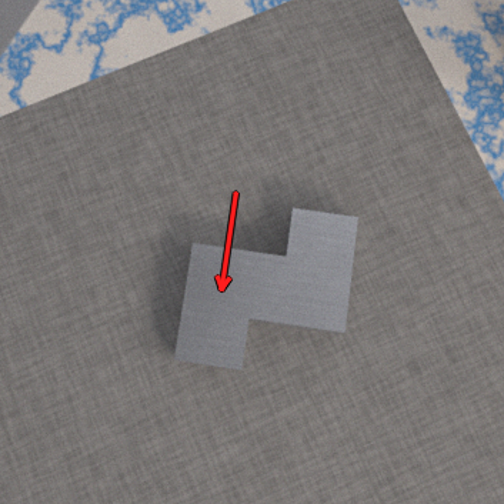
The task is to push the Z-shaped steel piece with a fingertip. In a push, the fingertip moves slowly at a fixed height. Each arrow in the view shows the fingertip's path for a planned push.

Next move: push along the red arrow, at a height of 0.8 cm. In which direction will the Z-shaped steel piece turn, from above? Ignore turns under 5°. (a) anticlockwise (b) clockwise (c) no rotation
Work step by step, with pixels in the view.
The push goes from [236, 193] to [221, 289].
In the view, it goes mostly down.
The center of mass is at [266, 289].
The push's line passes left of the center of mass.
Pushing down, left of the center of mass, turns it counterclockwise.
Answer: a
